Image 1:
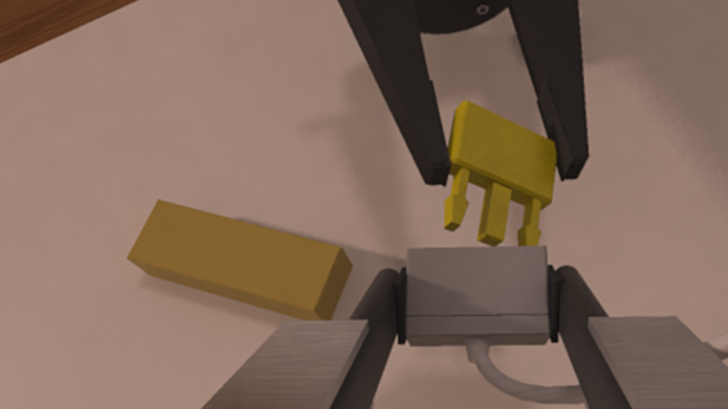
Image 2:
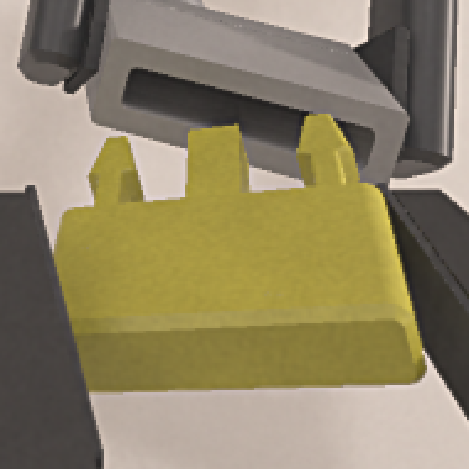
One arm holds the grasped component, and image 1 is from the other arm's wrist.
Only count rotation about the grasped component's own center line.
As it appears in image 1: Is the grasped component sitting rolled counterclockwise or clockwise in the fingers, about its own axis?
Clockwise
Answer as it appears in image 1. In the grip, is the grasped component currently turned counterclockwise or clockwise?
Clockwise
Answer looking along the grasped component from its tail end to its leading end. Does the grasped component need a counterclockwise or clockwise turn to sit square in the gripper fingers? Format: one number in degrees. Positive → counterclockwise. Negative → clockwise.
-16.2
